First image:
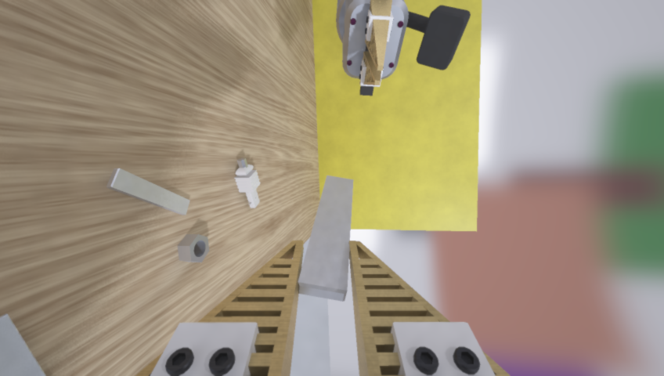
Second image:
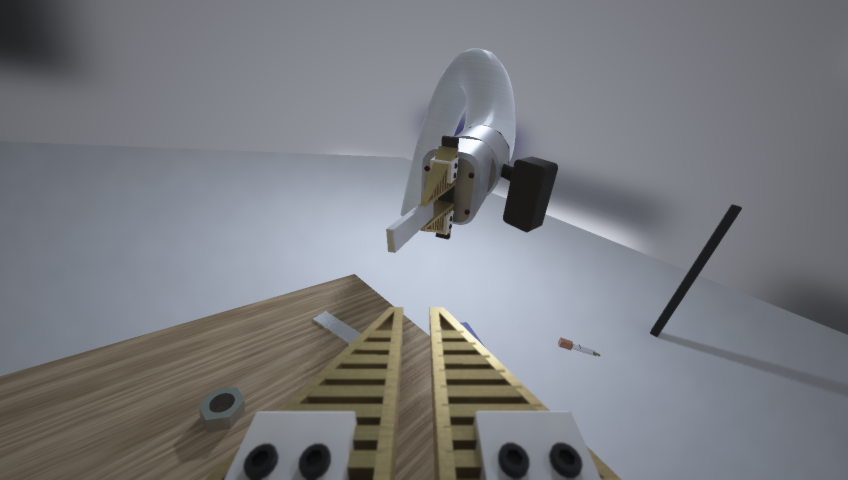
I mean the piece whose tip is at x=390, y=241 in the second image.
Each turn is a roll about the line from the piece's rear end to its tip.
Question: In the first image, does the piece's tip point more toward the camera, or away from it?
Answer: Away
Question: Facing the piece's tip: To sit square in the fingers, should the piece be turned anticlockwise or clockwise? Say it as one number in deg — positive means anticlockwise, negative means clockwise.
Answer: -7
